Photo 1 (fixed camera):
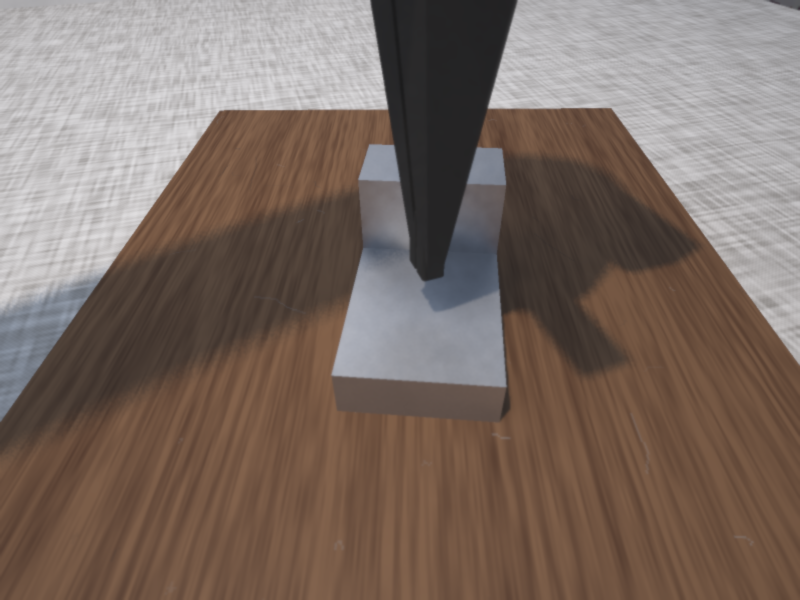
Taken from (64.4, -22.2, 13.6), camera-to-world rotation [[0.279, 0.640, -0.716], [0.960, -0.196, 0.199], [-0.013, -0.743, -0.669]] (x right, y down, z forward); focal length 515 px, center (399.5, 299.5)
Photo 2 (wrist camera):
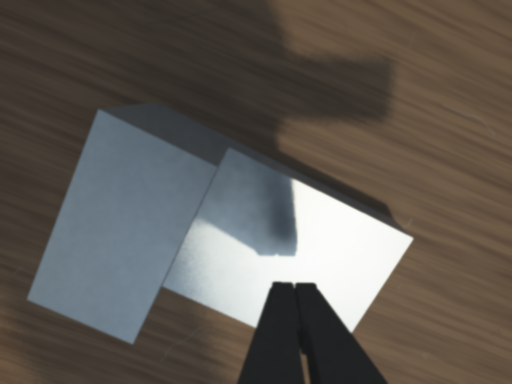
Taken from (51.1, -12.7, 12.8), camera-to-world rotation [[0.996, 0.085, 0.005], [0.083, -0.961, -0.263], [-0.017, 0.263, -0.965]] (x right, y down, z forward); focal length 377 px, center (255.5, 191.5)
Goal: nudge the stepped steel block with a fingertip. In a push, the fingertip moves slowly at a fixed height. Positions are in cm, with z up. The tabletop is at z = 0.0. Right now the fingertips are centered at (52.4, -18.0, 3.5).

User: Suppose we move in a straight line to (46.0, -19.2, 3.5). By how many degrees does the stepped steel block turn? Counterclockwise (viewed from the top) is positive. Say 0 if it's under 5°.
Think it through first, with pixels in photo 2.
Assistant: The push goes from (293, 292) to (64, 309).
In photo 2, it goes mostly left.
The center of mass is at (214, 229). Projected to the push's height, it's at (206, 254).
The push's line passes below the center of mass.
Pushing left, below the center of mass, turns it clockwise.
Answer: -20
